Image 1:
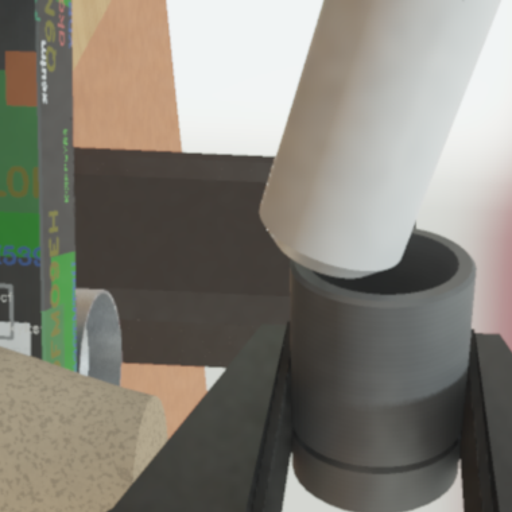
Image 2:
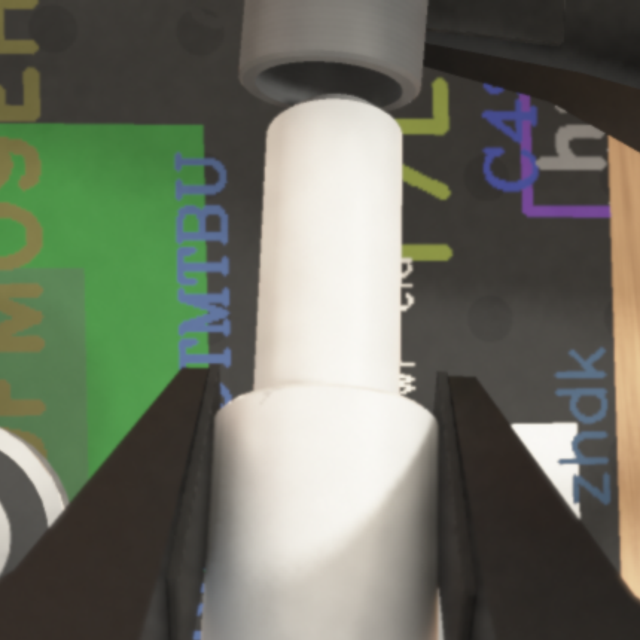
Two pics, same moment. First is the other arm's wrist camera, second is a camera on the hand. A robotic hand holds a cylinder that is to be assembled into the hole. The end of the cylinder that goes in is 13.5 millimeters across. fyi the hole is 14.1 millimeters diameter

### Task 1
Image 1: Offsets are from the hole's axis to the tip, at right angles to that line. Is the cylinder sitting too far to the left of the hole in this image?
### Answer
Yes
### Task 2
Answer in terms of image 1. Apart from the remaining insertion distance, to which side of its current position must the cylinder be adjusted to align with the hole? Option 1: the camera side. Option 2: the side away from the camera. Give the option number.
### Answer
2
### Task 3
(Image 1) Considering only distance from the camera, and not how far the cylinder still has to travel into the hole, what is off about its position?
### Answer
It is too close to the camera
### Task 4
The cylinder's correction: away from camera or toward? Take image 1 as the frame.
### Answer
Away from the camera.
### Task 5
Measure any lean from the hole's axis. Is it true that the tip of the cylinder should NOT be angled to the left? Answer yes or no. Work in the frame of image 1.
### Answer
yes
